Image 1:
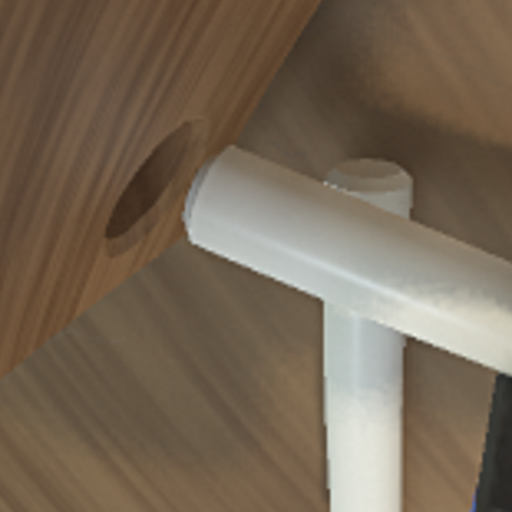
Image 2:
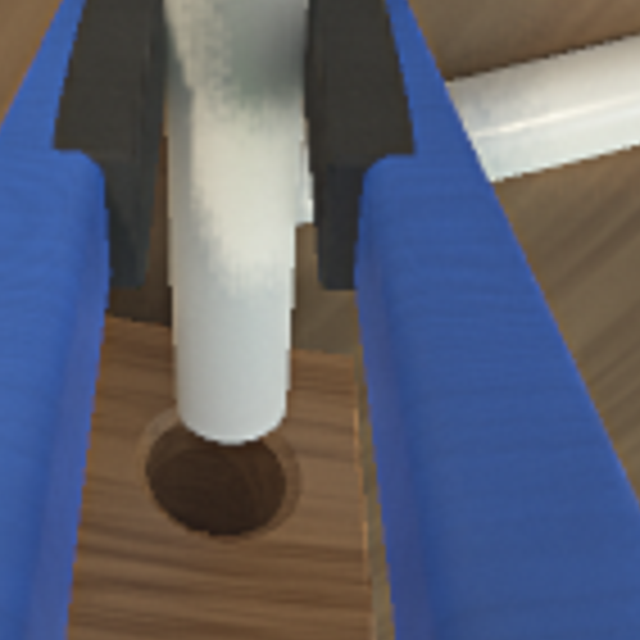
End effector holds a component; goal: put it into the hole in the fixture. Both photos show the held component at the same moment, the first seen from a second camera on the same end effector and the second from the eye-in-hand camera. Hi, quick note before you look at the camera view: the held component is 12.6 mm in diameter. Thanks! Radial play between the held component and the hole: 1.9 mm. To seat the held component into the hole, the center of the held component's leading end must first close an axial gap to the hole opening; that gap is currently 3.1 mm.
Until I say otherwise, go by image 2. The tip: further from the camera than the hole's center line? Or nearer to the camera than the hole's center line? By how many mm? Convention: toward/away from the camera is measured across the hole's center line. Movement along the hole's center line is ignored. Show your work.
Image 2: tip at (231, 409), hole at (219, 468)
Image 1: tip at (202, 189), hole at (157, 187)
Let g be the gap along the axis, d the offset away from image 2's camera, and s the offset to the right in image 2
s ≈ -1.3 mm
In image 2 it looks 7.0 mm out along the axis: 0.58 g + 0.82 d + 0.01 s = 7.0
In image 1 it looks 4.7 mm out along the axis: 0.96 g + 0.28 d + 0.08 s = 4.7
Solving: g = 3.2 mm, d = 6.3 mm
Answer: 6.3 mm further
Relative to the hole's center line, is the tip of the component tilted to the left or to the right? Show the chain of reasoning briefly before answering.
Tip at (231, 409)
50 mm back along its center line: (235, 33)
If it were straight, that would be at (363, 70)
The difference has a component of 134.0 px to the left
At about 11.36 px/mm, that's 134.0 / 11.36 = 11.8 mm
Its back end leans asin(11.8 / 50) = 14° that way, so its tip points to the right
Answer: right
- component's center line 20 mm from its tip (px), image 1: (349, 252)
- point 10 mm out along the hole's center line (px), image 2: (239, 419)
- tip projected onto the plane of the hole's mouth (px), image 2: (225, 424)
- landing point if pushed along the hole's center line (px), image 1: (183, 175)
